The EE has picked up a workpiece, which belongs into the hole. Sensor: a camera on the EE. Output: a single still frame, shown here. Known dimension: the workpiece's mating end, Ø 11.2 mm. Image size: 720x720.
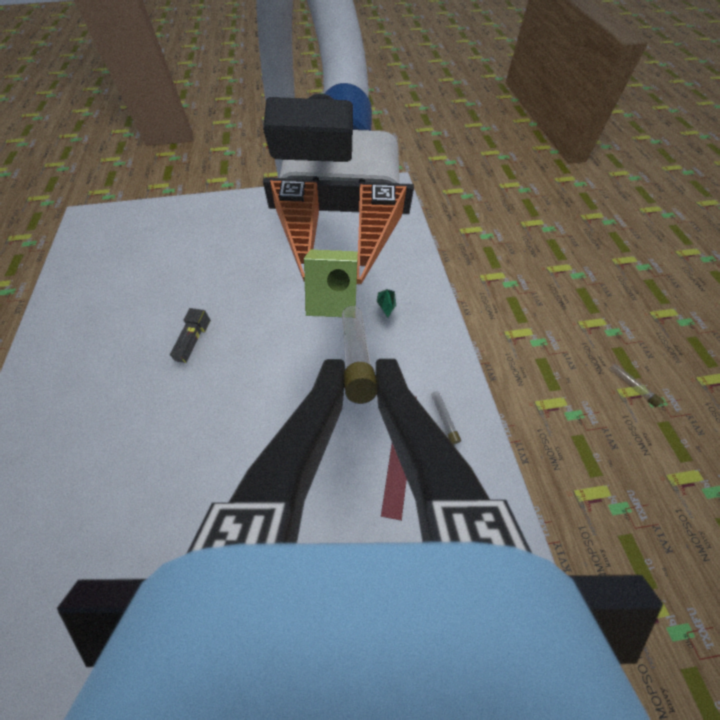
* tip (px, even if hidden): (351, 314)
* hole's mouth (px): (338, 280)
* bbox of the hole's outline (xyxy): [327, 269, 349, 291]
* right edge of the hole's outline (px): (349, 282)
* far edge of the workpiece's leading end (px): (350, 322)
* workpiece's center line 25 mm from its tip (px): (354, 336)

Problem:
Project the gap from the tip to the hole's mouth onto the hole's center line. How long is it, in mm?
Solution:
Unclear from nearly end-on: roughly 4 to 28 mm. A look from the side would help.
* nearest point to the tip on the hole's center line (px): (335, 291)
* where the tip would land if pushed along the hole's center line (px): (352, 301)

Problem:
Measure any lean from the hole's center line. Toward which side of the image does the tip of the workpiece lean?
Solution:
Left

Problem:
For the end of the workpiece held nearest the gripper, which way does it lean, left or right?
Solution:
right

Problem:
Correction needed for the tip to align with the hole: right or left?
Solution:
left

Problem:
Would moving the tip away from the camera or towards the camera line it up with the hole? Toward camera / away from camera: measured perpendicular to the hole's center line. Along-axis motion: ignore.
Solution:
towards

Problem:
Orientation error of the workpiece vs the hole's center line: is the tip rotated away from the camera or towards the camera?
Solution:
towards

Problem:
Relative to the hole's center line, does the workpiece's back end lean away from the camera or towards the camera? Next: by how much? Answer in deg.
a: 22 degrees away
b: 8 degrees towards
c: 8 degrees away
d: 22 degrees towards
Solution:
c
